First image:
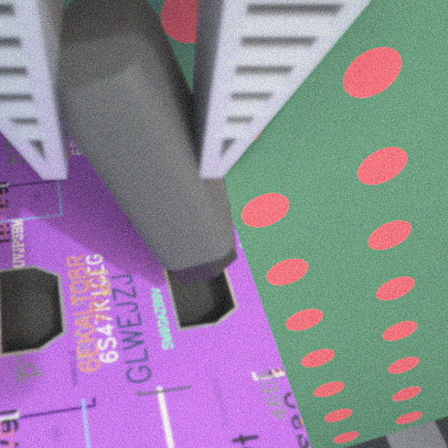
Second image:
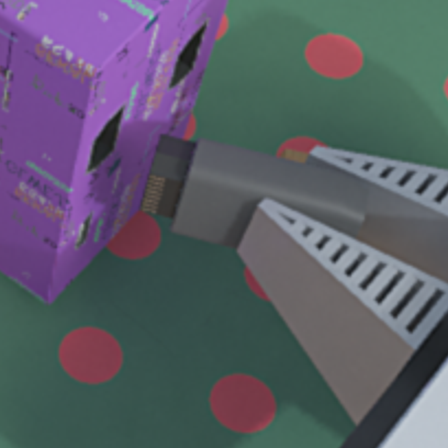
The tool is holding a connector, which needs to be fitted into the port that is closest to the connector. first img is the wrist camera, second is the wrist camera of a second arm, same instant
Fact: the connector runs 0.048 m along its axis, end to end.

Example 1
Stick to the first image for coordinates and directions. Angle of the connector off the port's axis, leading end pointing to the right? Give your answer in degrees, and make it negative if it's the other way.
21
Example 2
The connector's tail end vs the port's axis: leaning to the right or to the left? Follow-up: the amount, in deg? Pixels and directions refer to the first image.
left, 21°
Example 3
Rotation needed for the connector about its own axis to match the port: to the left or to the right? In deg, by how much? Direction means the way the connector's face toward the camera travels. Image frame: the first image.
right, 8°
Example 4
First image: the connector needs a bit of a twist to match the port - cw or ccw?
ccw
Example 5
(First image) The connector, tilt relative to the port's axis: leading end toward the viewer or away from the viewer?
away
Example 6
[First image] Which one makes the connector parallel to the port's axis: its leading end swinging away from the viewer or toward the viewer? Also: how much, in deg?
toward, 8°
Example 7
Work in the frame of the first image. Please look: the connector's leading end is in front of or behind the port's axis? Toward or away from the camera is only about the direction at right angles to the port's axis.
behind
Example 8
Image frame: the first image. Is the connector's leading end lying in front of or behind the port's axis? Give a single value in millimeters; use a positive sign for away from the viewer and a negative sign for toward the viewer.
1
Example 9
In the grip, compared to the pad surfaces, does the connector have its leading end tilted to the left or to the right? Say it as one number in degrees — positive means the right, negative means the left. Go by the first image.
22
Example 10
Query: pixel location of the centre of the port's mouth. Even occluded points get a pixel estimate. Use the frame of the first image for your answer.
(198, 283)
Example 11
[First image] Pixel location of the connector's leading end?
(206, 237)
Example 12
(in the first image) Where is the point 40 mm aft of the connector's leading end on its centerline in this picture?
(120, 80)
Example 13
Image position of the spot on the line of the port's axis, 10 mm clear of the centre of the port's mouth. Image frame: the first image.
(202, 252)
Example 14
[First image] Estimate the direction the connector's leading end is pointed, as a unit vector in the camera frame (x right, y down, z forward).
[0.36, 0.53, 0.77]
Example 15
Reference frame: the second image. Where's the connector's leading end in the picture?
(148, 175)
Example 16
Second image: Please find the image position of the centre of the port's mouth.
(104, 142)
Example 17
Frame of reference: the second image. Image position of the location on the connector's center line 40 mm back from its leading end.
(319, 219)
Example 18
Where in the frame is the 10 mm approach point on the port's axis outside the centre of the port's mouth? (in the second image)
(138, 164)
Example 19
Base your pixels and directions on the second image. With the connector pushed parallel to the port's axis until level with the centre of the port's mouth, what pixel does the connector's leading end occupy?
(102, 145)
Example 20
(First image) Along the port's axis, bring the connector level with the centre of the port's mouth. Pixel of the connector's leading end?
(201, 280)
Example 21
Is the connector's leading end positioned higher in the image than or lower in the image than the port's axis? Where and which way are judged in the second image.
lower
